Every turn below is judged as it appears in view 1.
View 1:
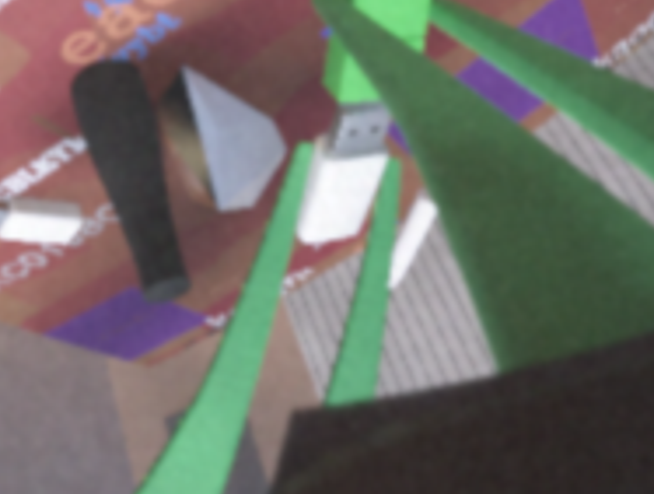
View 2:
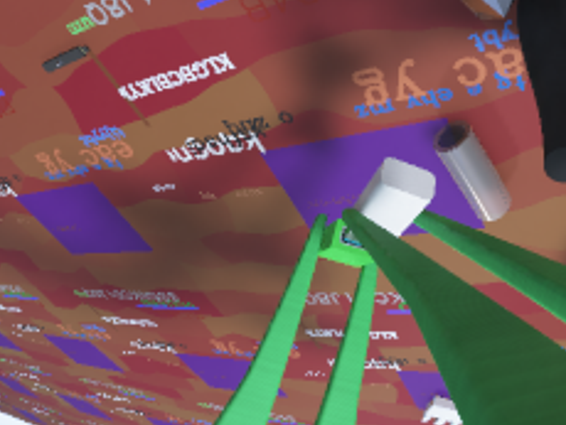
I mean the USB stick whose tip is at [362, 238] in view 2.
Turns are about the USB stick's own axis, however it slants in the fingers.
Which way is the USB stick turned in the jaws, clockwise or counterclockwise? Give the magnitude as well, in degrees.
24° counterclockwise
